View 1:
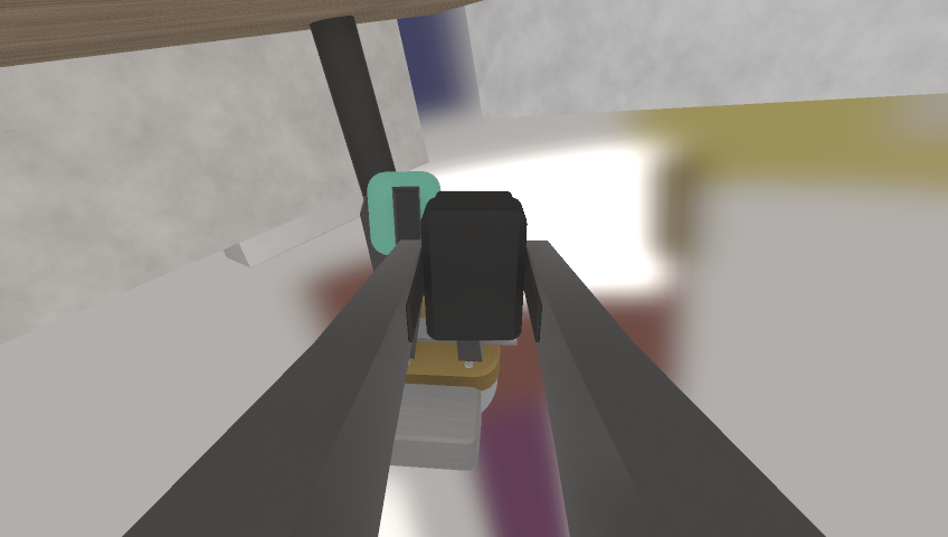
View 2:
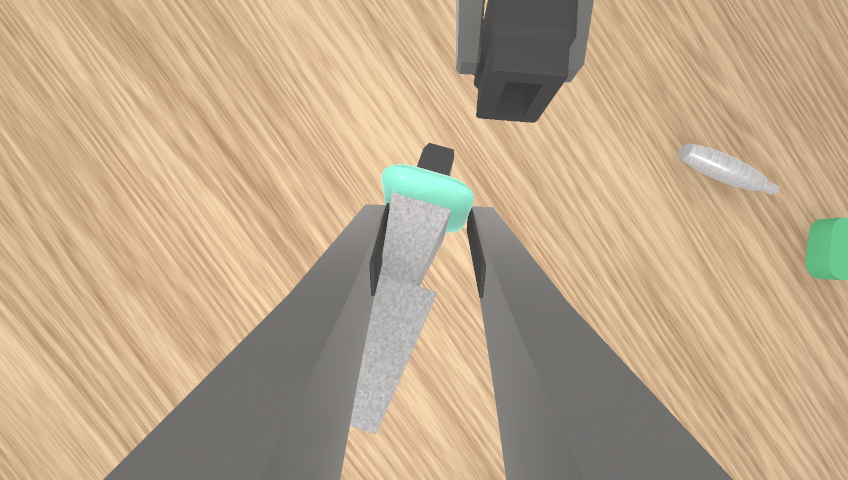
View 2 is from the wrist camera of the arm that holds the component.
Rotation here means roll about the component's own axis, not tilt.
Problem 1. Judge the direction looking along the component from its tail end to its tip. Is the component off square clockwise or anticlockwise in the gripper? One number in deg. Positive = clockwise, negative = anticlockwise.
2
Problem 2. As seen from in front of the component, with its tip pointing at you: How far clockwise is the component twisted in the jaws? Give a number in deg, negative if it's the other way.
-2
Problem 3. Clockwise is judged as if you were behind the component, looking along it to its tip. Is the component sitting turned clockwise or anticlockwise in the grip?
Clockwise
